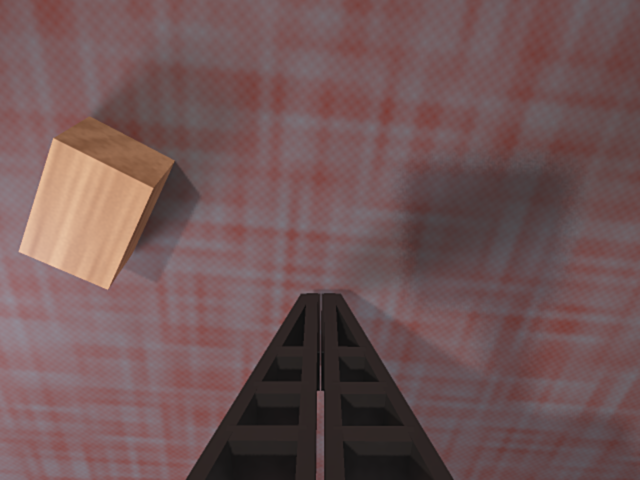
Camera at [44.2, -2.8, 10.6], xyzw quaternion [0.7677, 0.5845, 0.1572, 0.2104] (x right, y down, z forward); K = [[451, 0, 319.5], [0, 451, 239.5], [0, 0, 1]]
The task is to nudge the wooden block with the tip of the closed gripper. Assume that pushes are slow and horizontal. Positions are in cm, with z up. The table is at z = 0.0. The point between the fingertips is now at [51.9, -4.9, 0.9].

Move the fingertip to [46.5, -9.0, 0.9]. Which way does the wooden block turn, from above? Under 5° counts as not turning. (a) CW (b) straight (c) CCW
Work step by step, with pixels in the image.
The push goes from [320, 311] to [88, 171].
In the image, it goes mostly left.
The center of mass is at [98, 205].
The push's line passes above the center of mass.
Pushing left, above the center of mass, turns it counterclockwise.
Answer: c
